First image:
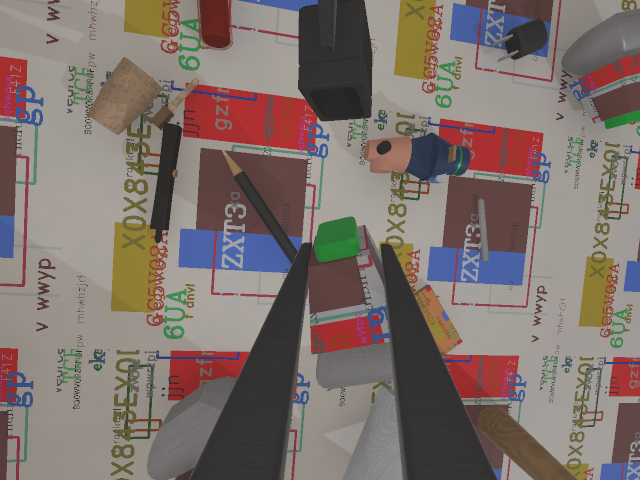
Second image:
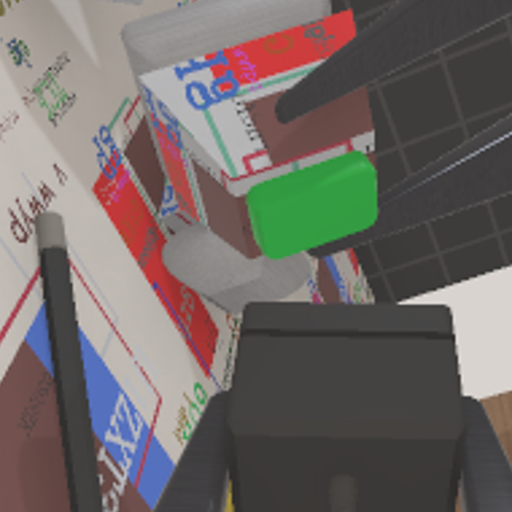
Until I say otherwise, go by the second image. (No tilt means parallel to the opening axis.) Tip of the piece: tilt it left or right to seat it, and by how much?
Left by 24°

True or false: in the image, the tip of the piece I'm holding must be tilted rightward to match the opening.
False

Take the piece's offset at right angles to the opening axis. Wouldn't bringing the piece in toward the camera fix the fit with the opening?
Yes

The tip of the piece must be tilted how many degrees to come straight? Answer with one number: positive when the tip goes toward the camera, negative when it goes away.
+10°

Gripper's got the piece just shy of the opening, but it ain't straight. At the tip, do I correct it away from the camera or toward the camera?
Toward

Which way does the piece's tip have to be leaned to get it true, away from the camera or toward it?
Toward

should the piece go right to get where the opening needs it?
yes
